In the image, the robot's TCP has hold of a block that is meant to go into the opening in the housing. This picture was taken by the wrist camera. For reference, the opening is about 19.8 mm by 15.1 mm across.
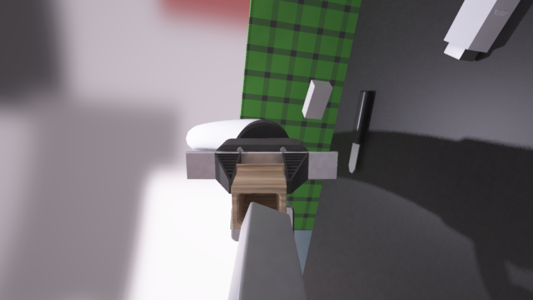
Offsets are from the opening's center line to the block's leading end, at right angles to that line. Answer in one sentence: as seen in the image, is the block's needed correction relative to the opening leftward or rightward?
Its needed correction is leftward.
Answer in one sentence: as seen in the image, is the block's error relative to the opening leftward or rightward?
Its error is rightward.
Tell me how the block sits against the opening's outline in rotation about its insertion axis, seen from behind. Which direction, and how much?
Clockwise, 21 degrees
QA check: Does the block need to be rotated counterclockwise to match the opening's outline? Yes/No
Yes
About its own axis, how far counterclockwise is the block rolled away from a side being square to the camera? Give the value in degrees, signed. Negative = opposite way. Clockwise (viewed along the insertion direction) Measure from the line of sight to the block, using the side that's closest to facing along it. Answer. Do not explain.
-21
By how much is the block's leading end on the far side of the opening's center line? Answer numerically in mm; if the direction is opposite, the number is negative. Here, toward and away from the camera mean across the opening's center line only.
0.1
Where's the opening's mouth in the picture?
[259, 208]
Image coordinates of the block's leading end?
[265, 221]
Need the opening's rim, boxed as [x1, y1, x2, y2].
[238, 194, 279, 223]
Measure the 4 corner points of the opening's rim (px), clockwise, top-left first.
[238, 194], [279, 194], [279, 222], [239, 223]
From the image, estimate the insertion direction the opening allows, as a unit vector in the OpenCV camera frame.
[0.00, -0.19, 0.98]
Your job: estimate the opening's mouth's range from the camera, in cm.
12.9 cm
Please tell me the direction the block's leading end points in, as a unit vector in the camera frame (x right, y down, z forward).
[0.00, -0.19, 0.98]
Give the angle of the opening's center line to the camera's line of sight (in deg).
24
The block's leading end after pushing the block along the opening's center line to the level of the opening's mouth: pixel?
[265, 209]
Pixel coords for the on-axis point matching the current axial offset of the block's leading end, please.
[258, 221]
